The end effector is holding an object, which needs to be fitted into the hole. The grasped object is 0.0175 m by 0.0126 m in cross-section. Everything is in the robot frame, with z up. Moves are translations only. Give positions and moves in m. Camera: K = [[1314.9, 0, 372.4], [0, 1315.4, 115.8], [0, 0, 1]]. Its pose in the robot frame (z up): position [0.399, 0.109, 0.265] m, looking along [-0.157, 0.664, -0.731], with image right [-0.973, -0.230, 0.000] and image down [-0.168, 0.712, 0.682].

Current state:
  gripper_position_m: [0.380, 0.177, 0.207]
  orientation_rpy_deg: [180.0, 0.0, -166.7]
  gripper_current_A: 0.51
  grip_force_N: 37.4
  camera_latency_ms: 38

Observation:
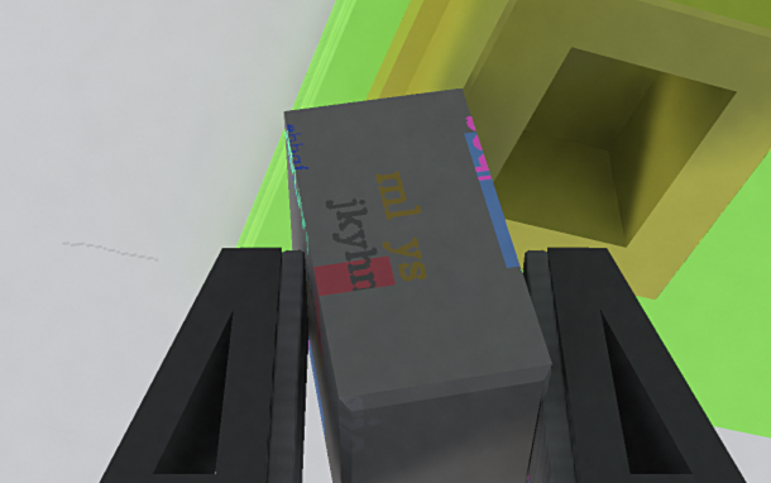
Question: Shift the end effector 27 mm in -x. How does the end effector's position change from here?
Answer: [-0.027, 0.000, 0.000]
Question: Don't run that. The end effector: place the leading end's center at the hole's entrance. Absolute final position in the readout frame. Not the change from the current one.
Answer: [0.363, 0.173, 0.204]
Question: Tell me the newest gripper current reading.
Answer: 0.51 A
